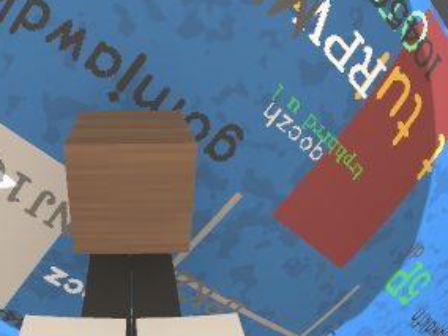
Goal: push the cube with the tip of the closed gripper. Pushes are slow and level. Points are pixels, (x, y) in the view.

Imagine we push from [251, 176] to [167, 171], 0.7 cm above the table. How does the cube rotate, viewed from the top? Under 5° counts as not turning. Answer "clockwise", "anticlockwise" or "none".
none
